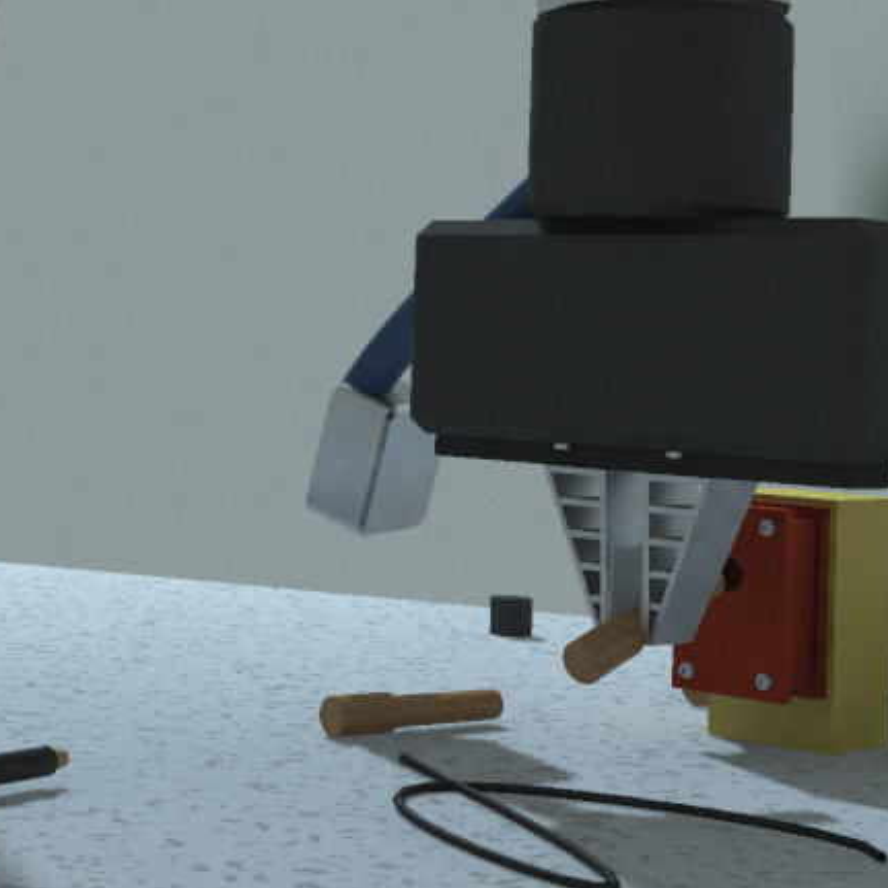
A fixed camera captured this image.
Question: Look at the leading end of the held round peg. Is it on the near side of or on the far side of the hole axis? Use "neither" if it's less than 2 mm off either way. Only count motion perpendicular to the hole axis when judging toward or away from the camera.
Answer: Near side

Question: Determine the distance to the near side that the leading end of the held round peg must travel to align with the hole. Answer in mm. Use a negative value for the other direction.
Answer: -14.3

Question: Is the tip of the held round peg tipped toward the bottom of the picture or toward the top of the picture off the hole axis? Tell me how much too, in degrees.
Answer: 17.3 deg up
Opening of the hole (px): (728,574)
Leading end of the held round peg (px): (710,579)
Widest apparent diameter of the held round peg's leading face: 34 px
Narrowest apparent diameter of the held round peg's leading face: 26 px
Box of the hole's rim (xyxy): [713, 557, 742, 591]
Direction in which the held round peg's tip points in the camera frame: [0.68, -0.22, 0.70]
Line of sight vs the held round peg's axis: 38.5 deg
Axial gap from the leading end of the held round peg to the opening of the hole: 30.9 mm
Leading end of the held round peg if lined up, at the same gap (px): (664,578)
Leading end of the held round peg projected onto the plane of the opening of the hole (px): (773,575)
